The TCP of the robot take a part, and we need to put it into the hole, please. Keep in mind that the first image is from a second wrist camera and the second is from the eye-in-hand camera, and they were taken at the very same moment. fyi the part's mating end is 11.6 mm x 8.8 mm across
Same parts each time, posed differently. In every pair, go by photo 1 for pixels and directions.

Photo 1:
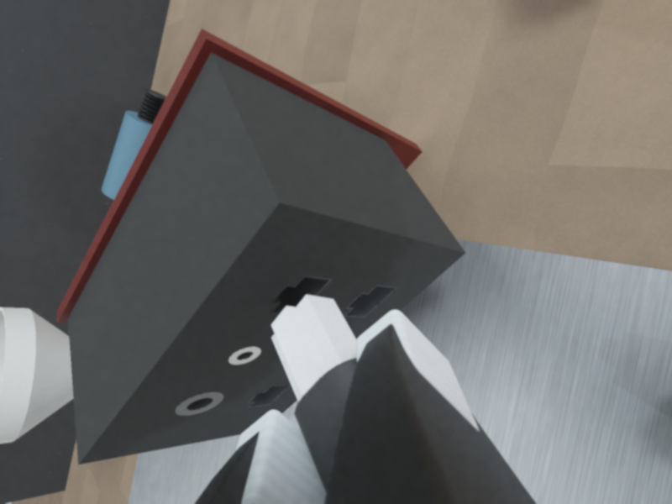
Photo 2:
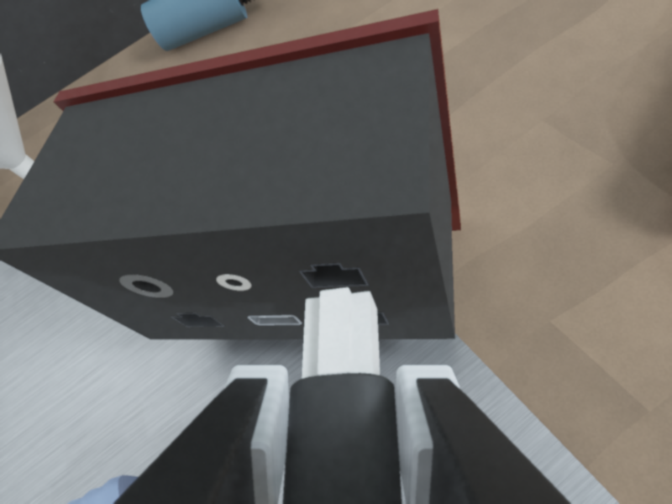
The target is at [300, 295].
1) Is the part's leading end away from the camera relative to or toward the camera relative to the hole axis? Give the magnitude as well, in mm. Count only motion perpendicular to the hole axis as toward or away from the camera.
Toward, 8.6 mm

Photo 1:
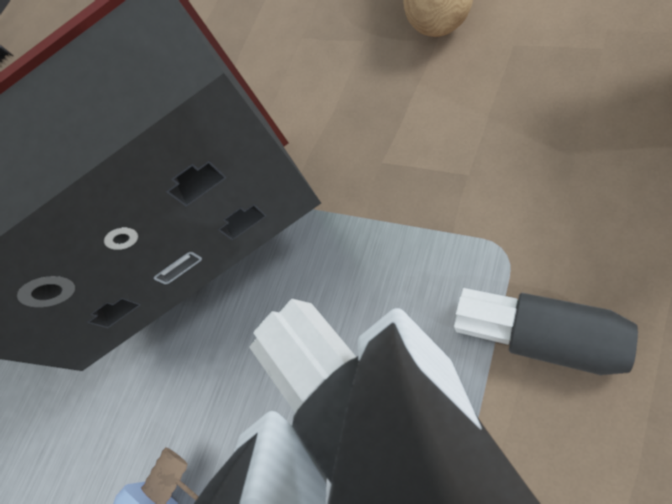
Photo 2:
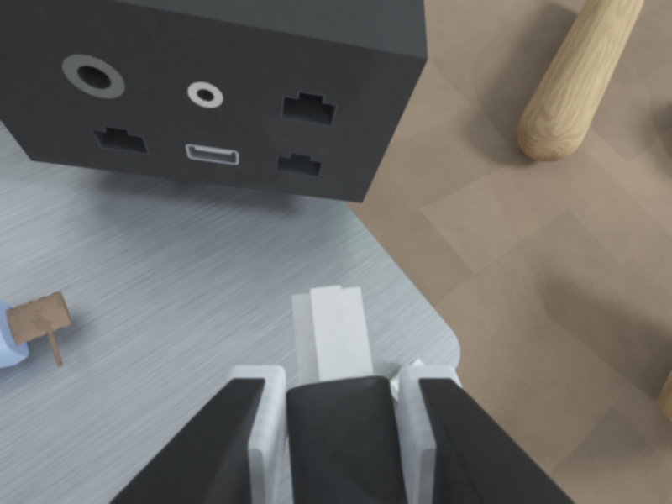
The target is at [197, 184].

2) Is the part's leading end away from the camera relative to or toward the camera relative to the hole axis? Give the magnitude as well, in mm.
Toward, 10.0 mm
